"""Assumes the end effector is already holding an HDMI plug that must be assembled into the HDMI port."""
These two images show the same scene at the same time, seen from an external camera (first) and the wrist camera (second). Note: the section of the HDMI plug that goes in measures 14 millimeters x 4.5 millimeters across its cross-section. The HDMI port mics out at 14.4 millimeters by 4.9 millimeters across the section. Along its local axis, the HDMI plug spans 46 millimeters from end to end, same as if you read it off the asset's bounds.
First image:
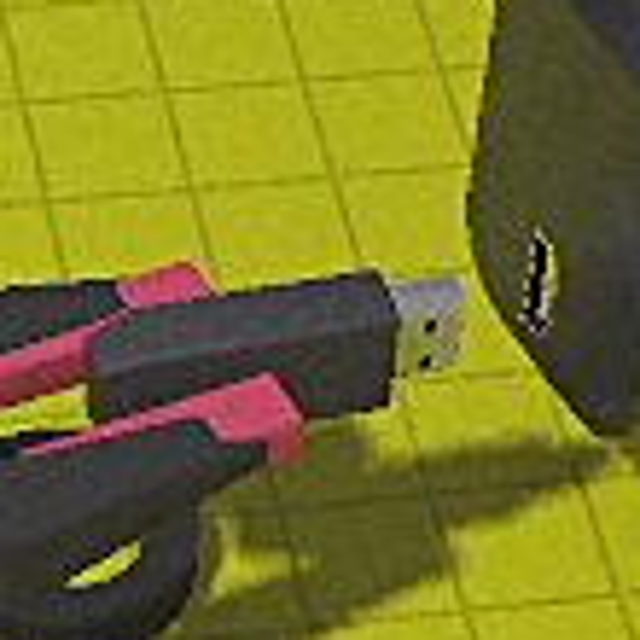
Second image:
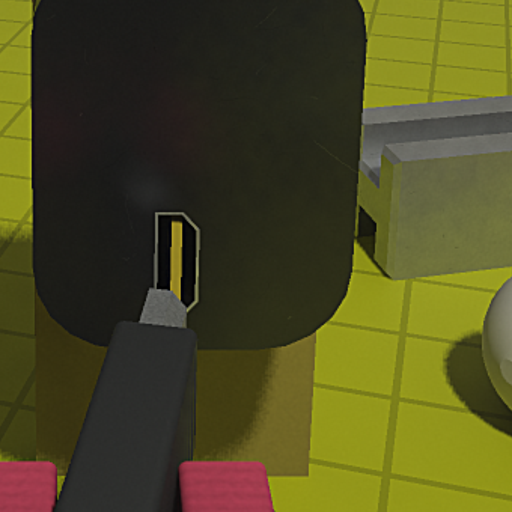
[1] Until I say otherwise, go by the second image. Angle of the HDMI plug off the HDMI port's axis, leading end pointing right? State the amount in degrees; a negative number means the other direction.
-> 11.6
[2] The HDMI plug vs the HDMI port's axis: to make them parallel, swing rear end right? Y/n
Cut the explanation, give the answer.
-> yes
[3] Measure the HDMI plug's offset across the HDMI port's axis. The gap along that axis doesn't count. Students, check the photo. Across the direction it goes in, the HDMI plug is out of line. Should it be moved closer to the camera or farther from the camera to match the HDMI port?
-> Closer
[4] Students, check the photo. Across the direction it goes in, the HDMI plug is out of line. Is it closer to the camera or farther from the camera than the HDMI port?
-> Farther
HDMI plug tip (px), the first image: (455, 326)
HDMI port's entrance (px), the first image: (541, 287)
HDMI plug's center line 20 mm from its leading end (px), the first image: (298, 353)
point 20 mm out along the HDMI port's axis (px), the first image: (398, 334)
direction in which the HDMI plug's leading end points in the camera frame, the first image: [0.95, -0.18, 0.25]
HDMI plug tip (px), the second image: (167, 340)
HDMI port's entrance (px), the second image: (176, 265)
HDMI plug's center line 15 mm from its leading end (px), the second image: (147, 417)
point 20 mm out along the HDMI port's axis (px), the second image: (187, 356)
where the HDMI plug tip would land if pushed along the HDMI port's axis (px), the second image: (163, 292)
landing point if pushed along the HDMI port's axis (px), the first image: (530, 301)
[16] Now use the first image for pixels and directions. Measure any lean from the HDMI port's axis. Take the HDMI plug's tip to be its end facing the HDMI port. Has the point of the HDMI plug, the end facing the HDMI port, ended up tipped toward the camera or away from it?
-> Toward the camera
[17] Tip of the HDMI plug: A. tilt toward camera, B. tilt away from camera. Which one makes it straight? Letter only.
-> B
